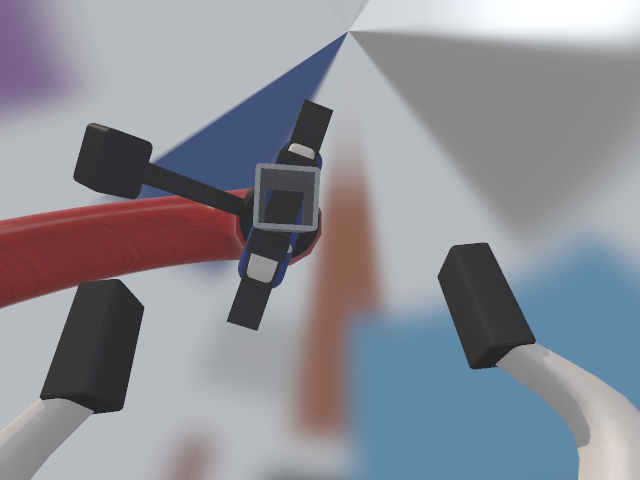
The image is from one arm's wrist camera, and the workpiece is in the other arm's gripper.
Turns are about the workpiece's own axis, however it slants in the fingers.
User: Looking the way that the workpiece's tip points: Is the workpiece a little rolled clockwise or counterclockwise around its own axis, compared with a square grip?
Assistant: clockwise

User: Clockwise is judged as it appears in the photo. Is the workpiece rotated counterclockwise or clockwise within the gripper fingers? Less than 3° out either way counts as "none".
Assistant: counterclockwise

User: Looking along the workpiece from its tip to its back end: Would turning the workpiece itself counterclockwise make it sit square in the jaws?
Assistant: no

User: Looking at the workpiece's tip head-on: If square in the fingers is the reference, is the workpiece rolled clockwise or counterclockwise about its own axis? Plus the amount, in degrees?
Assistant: 16° counterclockwise
